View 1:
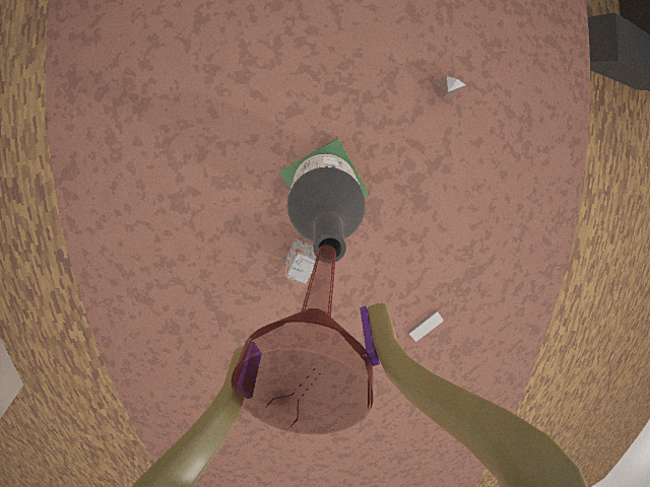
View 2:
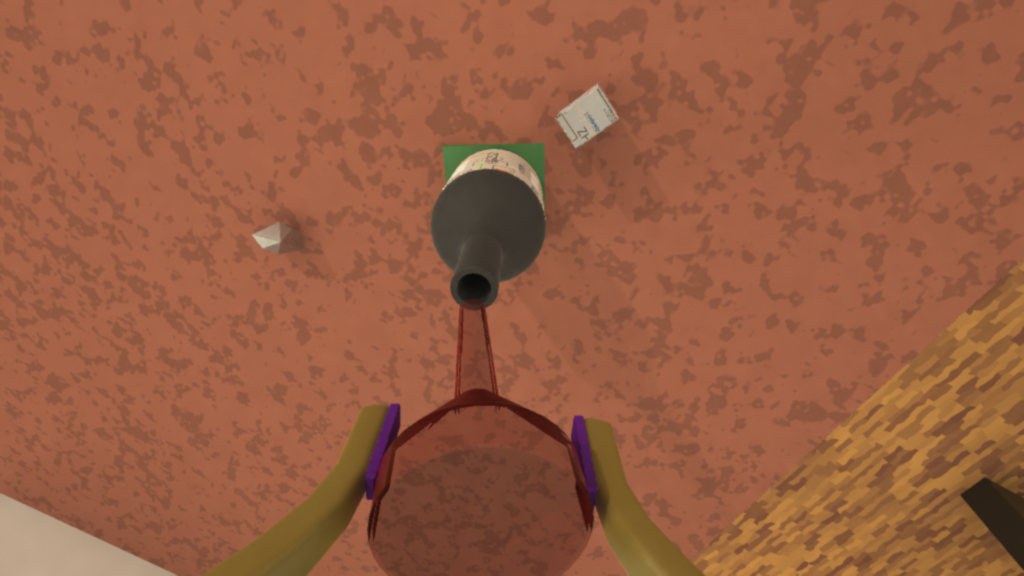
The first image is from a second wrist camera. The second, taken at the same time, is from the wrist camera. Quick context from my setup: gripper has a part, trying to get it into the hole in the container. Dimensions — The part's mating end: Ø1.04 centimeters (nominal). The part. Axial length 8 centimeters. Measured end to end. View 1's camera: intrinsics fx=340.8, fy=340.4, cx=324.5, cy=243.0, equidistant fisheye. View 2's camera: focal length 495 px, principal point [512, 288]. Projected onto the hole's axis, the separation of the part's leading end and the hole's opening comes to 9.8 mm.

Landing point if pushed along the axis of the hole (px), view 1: [326, 244]
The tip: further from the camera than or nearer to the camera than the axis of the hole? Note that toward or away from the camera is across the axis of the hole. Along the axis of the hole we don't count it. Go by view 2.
Further
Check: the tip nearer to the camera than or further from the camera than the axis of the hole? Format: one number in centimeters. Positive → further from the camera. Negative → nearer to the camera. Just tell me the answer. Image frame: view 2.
0.3
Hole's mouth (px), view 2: [474, 289]
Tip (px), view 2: [472, 310]
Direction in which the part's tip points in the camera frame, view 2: [-0.09, -0.41, 0.91]
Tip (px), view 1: [326, 253]
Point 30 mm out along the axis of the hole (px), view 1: [332, 280]
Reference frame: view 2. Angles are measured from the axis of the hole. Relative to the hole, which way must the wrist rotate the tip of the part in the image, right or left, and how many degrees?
Right, 7 degrees
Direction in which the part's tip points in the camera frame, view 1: [0.09, -0.45, 0.89]
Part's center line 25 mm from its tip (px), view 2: [474, 353]
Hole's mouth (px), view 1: [329, 248]
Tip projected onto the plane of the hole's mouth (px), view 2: [475, 297]
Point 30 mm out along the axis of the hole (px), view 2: [463, 334]
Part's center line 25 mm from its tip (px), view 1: [321, 283]
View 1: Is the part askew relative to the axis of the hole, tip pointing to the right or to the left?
Right
